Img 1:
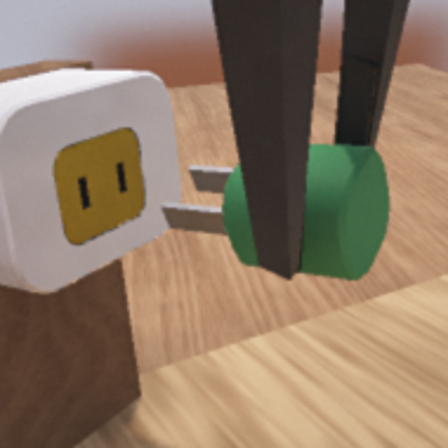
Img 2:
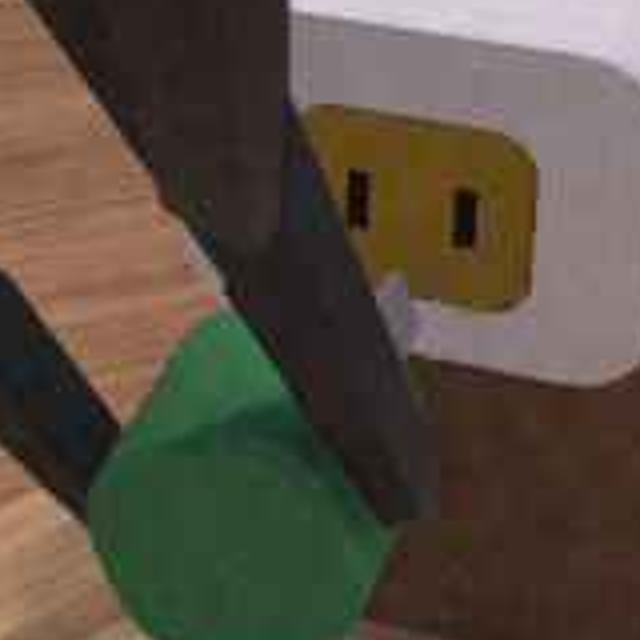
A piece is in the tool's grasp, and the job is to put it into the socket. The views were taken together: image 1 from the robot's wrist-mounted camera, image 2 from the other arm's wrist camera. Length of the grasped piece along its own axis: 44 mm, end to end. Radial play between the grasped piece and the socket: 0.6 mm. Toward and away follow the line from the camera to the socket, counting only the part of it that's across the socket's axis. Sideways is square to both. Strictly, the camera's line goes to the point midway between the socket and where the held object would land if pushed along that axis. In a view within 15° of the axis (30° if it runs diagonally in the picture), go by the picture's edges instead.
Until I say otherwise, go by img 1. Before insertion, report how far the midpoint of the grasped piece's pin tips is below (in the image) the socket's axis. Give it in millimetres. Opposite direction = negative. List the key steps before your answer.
Tip at (179, 196), socket at (103, 185)
Gap along the axis ≈ 22.3 mm
Pushed straight in, it lands at (103, 186)
Its miss has a component of 1.3 px toward the bottom of the picture
Scale that way ≈ 4.29 px/mm
Offset = 1.3 / 4.29 = 0.3 mm
So: 0.3
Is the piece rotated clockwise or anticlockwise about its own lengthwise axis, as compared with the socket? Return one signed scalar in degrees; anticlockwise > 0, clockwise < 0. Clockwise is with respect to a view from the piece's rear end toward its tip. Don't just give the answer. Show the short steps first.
Across its tip, its midline runs from (174, 184) to (183, 207)
Matched to the socket, that would run from (177, 182) to (181, 209)
So it's rolled about 22° anticlockwise
So: 22
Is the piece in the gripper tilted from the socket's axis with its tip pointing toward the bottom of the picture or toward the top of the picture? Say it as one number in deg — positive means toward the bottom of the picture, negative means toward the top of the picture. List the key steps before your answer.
Tip at (179, 196)
30 mm back along its center line: (303, 208)
If it were straight, that would be at (299, 211)
The difference has a component of 3.9 px toward the top of the picture
At about 5.03 px/mm, that's 3.9 / 5.03 = 0.8 mm
Its rear end leans asin(0.8 / 30) = 2° that way, so its tip points toward the bottom of the picture
So: 2
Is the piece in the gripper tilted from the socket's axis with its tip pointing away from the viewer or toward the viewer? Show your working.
Tip at (179, 196)
30 mm back along its center line: (303, 208)
If it were straight, that would be at (299, 211)
The difference has a component of 4.2 px away from the viewer
At about 2.36 px/mm, that's 4.2 / 2.36 = 1.8 mm
Its rear end leans asin(1.8 / 30) = 3° that way, so its tip points toward the viewer
So: Toward
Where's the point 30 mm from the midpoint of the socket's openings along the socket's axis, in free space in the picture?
(208, 198)
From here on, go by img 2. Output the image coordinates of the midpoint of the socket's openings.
(410, 209)
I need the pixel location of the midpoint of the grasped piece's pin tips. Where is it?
(348, 307)
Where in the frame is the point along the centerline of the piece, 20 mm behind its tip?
(296, 410)
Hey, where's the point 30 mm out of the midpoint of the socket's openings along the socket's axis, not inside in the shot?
(325, 341)
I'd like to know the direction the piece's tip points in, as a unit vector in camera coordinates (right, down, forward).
[0.28, -0.39, 0.88]
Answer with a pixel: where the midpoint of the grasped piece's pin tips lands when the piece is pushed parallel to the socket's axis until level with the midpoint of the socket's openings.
(410, 211)
